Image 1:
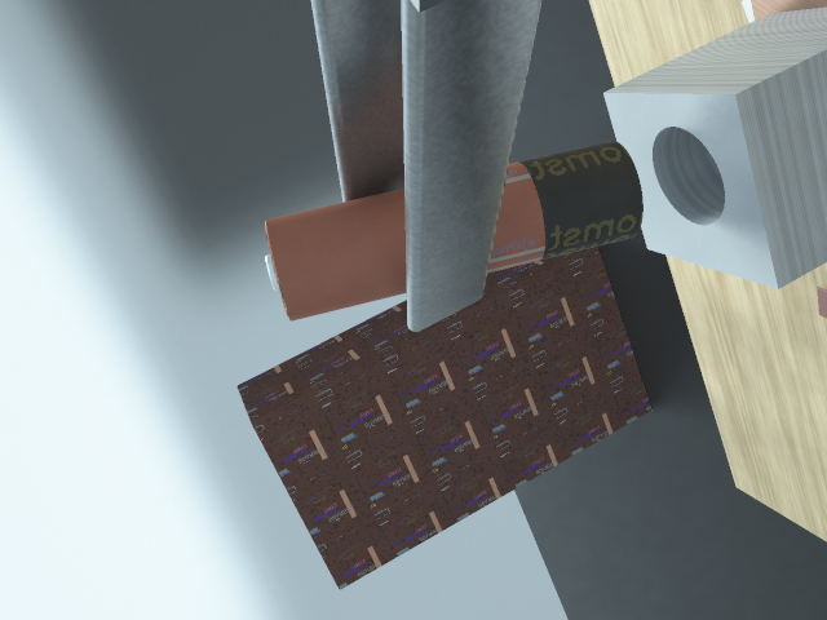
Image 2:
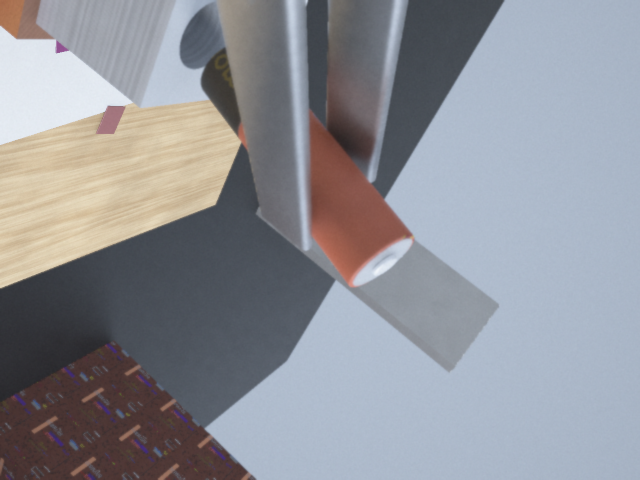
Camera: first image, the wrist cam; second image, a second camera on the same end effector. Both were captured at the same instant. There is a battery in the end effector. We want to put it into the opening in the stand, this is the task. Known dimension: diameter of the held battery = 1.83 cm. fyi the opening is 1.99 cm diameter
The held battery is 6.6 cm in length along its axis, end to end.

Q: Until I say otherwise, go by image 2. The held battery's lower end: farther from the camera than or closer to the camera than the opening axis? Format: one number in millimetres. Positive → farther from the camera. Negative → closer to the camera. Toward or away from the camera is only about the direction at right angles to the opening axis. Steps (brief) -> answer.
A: Image 2: leading end at (230, 68), opening at (207, 36)
Image 1: leading end at (622, 189), opening at (686, 176)
Let g be the gap along the axis, d the offset away from image 2's camera, and s the offset downward in image 2
s ≈ 3.2 mm
In image 2 it looks 9.2 mm out along the axis: 0.83 g + 0.56 d - 0.01 s = 9.2
In image 1 it looks -3.4 mm across the axis (down is positive): 0.71 d - 0.71 s = -3.4
Solving: g = 12.2 mm, d = -1.6 mm
=> -1.6
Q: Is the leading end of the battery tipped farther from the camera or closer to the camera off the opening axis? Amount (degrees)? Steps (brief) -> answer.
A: If it were straight, the battery would be seen about 59° from end-on
It's seen about 54° from end-on
Its tail end leans 59 - 54 = 5° closer to the camera, so its leading end points farther from the camera
=> 5° farther
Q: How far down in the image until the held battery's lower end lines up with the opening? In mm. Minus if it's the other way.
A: -3.2
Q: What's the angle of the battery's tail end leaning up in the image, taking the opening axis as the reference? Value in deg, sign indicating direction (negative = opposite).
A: -13
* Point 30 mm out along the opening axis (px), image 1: (551, 246)
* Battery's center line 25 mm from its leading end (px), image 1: (493, 220)
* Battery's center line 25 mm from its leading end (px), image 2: (284, 137)
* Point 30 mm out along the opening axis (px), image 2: (291, 97)
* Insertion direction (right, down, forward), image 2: [-0.75, -0.60, 0.26]
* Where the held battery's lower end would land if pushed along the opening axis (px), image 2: (197, 44)
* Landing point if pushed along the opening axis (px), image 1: (675, 162)
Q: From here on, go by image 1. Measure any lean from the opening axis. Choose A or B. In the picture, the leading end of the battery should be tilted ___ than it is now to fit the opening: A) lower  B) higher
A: B
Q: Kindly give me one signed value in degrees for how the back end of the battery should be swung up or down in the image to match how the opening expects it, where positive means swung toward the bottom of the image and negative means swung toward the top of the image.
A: +13°
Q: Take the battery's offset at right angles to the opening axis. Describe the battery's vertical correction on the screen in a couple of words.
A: Move it down
